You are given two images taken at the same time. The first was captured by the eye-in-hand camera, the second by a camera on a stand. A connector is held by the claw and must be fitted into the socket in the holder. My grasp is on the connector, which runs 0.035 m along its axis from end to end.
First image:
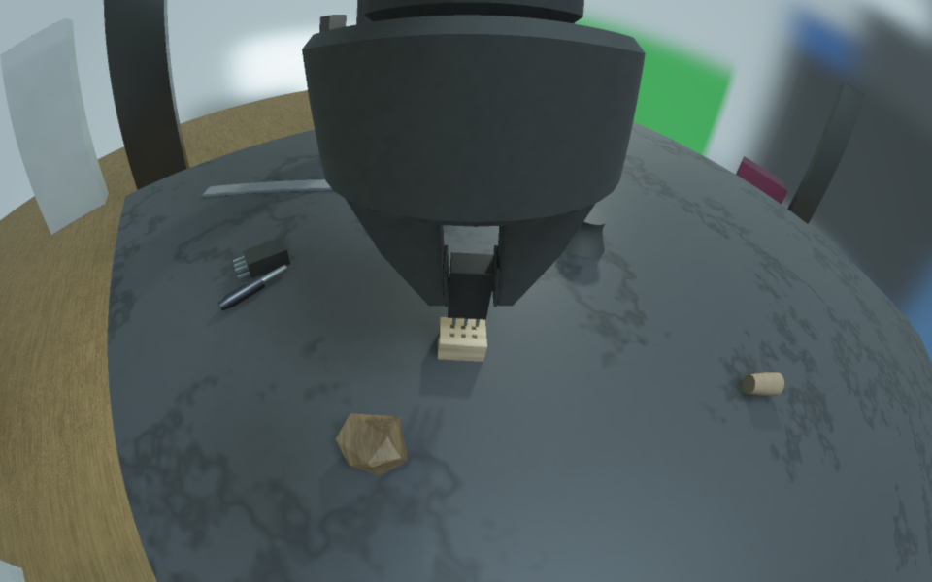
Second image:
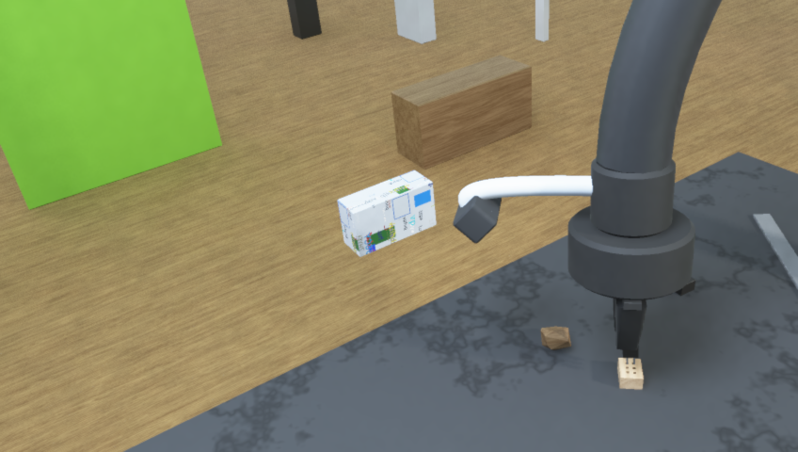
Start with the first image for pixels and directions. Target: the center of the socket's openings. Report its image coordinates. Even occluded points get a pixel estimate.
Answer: [463, 331]
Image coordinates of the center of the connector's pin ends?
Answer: [465, 320]
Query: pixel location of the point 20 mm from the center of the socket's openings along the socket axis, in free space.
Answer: [468, 301]
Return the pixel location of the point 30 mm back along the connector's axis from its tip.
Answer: [471, 272]
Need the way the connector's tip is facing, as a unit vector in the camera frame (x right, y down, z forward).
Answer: [-0.08, 0.67, 0.74]
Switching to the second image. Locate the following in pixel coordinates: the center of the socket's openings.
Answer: [630, 367]
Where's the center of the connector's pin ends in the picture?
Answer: [630, 359]
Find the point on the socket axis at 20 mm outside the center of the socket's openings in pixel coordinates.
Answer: [632, 348]
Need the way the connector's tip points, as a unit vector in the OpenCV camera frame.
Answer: [0.18, 0.86, 0.47]
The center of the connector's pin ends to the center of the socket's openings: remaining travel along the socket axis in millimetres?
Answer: 9 mm
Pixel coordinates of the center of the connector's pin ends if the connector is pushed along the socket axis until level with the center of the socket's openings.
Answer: [629, 367]
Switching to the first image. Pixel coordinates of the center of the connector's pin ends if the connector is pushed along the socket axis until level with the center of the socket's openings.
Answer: [463, 332]
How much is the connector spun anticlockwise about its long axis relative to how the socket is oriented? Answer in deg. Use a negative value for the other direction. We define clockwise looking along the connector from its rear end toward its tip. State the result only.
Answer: -0.6
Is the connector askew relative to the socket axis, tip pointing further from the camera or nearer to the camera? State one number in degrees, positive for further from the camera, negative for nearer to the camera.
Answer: +4.9
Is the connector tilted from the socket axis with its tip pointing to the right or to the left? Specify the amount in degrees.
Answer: right, 1.8°
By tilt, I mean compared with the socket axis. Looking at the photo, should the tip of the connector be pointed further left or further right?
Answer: It should be pointed further left.
